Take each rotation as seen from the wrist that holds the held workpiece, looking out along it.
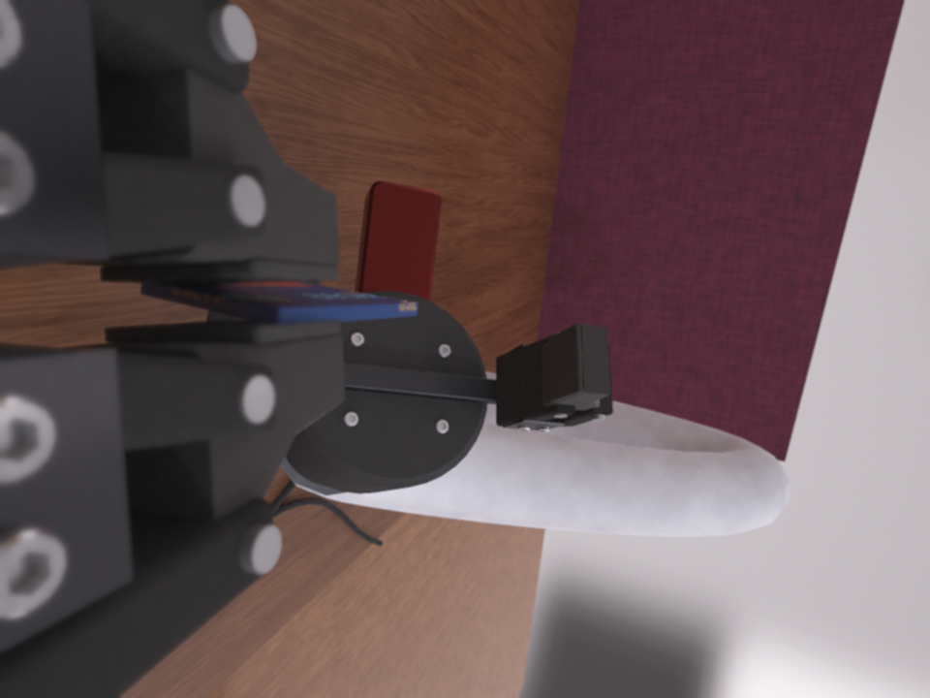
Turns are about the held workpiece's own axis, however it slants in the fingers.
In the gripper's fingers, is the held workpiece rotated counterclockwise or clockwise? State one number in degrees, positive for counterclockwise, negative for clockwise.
-10
